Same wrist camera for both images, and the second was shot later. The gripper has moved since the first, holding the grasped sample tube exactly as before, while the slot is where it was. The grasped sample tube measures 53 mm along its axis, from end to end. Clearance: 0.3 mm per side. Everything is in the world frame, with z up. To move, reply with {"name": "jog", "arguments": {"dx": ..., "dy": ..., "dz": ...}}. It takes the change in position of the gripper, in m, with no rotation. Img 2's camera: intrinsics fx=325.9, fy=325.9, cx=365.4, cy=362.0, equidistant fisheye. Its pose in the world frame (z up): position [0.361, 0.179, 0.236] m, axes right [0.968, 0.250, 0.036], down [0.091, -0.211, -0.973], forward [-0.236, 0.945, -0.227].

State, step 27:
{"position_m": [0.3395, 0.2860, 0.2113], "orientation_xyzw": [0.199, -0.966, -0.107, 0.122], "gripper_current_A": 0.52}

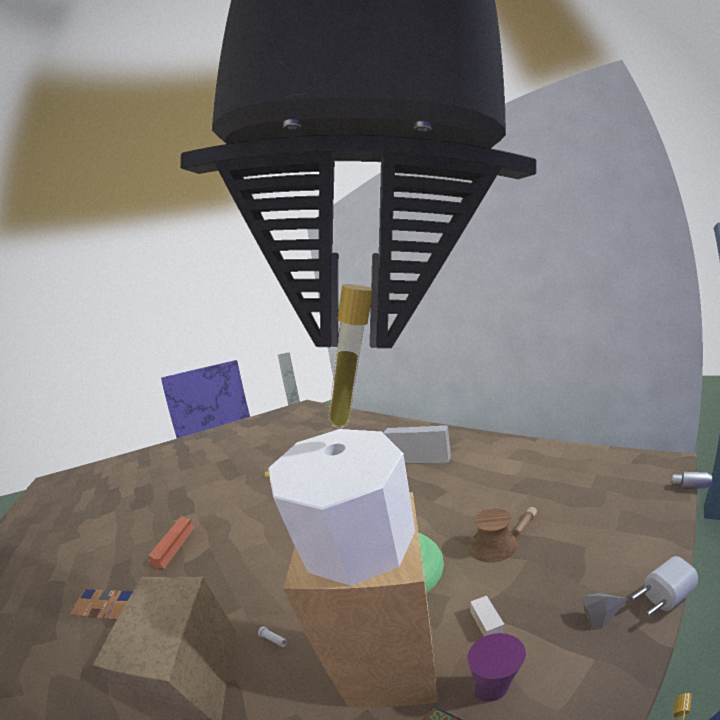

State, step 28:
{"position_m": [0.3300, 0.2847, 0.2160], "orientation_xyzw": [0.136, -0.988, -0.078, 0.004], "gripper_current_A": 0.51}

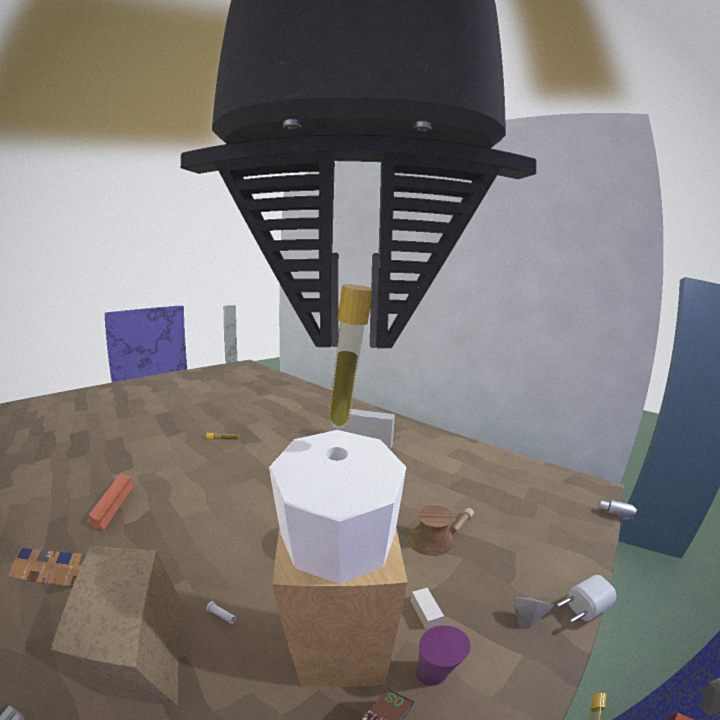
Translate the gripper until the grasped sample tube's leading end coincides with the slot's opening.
{"name": "jog", "arguments": {"dx": 0.0008, "dy": -0.0036, "dz": -0.0103}}
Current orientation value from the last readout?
[0.136, -0.988, -0.078, 0.004]
